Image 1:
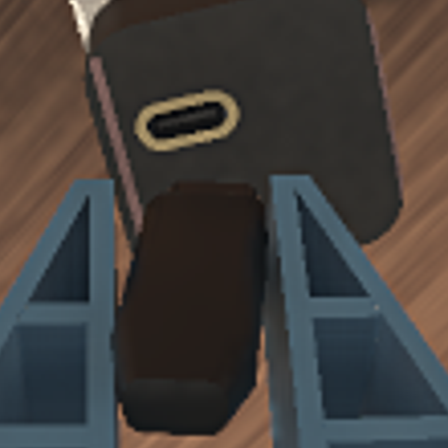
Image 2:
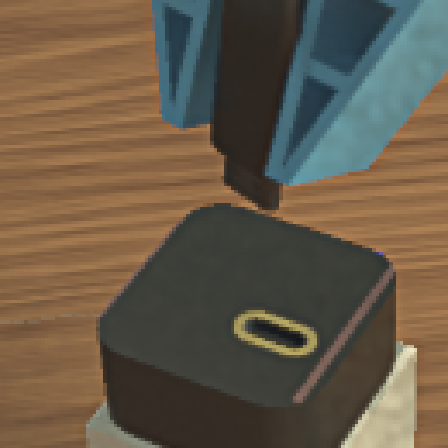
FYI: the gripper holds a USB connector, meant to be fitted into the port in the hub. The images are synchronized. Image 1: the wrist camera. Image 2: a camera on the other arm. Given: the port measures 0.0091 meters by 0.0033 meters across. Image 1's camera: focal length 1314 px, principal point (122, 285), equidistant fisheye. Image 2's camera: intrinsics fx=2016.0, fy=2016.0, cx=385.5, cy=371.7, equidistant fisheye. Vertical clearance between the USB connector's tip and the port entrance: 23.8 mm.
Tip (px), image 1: (213, 193)
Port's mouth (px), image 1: (187, 120)
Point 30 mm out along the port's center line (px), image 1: (201, 238)
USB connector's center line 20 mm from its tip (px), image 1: (194, 300)
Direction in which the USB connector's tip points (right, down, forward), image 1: [0.14, -0.49, 0.86]
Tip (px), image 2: (250, 194)
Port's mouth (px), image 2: (275, 333)
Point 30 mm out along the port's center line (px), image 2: (267, 151)
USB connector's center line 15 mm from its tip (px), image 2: (261, 101)
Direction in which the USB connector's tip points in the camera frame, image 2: [-0.13, 0.65, 0.75]
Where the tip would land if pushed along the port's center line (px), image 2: (257, 335)
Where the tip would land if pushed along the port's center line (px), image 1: (200, 106)
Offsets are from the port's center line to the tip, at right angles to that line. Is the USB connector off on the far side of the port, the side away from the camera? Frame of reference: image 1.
No
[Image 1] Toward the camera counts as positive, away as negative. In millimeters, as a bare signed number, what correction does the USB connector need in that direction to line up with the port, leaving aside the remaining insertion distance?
-1.5
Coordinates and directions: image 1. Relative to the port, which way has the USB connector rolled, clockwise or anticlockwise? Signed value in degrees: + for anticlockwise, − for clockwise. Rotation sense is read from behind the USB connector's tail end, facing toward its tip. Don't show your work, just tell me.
-13
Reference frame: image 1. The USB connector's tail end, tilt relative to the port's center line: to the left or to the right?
Left
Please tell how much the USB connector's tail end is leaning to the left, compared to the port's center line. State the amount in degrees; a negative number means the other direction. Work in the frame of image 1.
8
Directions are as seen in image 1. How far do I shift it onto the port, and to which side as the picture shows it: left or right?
1.7 mm to the left
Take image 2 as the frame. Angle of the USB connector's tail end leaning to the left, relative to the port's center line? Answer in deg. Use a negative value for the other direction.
-7
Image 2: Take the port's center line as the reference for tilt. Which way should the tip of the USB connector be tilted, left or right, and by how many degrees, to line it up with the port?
Right, 7 degrees
